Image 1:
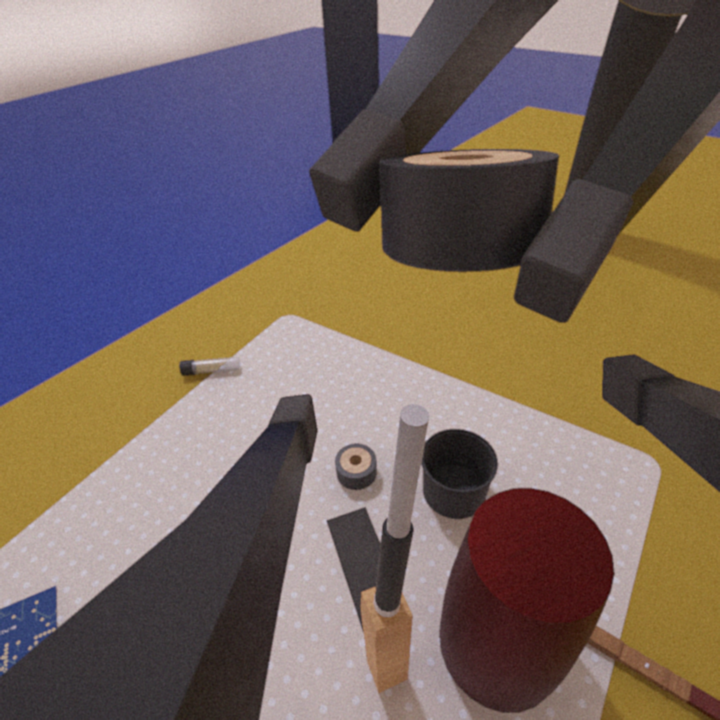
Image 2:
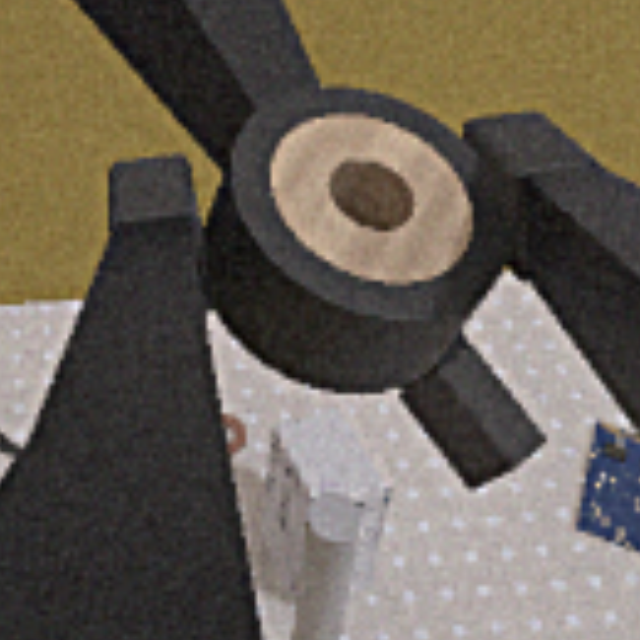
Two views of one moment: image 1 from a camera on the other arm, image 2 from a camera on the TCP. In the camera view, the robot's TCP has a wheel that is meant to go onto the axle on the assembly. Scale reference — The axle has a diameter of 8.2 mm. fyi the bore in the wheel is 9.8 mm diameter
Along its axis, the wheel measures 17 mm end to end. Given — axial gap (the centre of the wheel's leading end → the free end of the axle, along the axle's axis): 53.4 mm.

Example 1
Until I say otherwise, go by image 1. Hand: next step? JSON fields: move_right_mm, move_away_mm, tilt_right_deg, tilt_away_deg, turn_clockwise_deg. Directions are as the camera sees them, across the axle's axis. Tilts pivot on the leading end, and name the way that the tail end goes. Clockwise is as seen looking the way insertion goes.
{"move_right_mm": -4.6, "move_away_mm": 3.3, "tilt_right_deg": 7, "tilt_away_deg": -12, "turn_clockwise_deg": 0}
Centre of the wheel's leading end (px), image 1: [462, 248]
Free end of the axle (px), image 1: [414, 414]
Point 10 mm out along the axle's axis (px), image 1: [418, 389]
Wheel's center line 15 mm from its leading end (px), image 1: [465, 168]
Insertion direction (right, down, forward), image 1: [-0.03, 0.75, 0.66]
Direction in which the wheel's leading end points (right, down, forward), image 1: [0.05, 0.89, 0.46]
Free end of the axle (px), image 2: [334, 516]
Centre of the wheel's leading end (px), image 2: [325, 277]
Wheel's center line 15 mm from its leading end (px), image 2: [365, 204]
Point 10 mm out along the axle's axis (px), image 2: [340, 480]
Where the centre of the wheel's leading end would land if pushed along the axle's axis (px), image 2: [296, 511]
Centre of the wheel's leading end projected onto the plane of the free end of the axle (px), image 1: [429, 426]
